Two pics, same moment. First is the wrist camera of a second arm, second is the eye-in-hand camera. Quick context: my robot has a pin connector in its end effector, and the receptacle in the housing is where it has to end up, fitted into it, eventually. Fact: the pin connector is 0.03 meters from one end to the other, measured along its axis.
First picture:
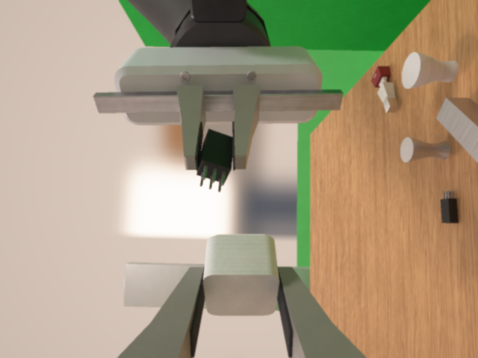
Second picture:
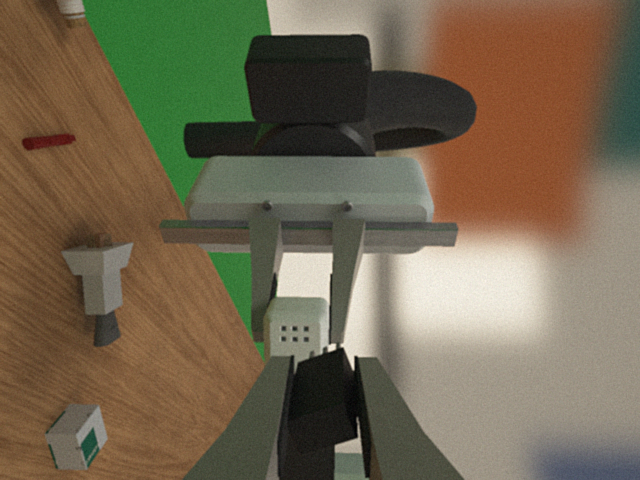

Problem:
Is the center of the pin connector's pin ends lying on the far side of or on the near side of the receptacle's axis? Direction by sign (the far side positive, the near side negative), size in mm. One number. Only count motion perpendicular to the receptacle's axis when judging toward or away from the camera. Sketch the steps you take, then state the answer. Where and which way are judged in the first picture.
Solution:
The first picture: tip at [211, 185], receptacle at [241, 242]
The second picture: tip at [328, 354], receptacle at [294, 334]
Let g be the gap along the axis, d the offset away from the first picture's camera, and s the offset to the right in the first picture
s ≈ -10.9 mm
In the first picture it looks 20.4 mm out along the axis: 0.77 g - 0.64 d - 0.05 s = 20.4
In the second picture it looks 3.1 mm out along the axis: 0.43 g + 0.87 d + 0.25 s = 3.1
Solving: g = 22.2 mm, d = -4.3 mm
=> -4.3
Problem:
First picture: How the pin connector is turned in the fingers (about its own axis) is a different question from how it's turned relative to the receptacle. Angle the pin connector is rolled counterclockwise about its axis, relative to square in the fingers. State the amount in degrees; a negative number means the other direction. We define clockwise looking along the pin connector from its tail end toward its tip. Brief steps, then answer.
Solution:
Across its tip, its midline runs from [201, 181] to [222, 188]
Square in the fingers, that would run from [200, 185] to [222, 185]
So it's rolled about 22° counterclockwise
=> +22
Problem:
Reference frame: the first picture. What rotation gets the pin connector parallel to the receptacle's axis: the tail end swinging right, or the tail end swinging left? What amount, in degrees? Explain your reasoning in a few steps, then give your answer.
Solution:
Tip at [211, 185]
20 mm back along its center line: [216, 153]
If it were straight, that would be at [215, 154]
The difference has a component of 1.3 px right
At about 2.44 px/mm, that's 1.3 / 2.44 = 0.5 mm
Its tail end leans asin(0.5 / 20) = 1° that way, so its tip points left
=> Left, 1°
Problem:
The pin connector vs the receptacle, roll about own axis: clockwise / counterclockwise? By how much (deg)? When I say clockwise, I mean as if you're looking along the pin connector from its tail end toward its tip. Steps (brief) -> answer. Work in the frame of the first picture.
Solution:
Across its tip, its midline runs from [201, 181] to [222, 188]
Matched to the receptacle, that would run from [200, 185] to [222, 185]
So it's rolled about 22° counterclockwise
=> Counterclockwise, 22°
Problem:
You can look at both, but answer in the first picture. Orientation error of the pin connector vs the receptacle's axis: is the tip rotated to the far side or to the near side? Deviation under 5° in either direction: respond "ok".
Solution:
ok
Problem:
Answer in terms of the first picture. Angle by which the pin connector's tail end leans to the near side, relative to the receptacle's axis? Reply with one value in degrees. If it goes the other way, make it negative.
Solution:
+1
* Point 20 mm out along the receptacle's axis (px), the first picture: [241, 199]
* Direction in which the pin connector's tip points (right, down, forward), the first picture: [-0.03, 0.64, -0.77]
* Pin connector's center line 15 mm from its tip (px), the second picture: [325, 386]
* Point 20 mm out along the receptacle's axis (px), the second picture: [287, 367]
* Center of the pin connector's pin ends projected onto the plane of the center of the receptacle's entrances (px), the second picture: [329, 319]
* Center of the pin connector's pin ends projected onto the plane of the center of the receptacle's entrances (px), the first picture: [206, 232]
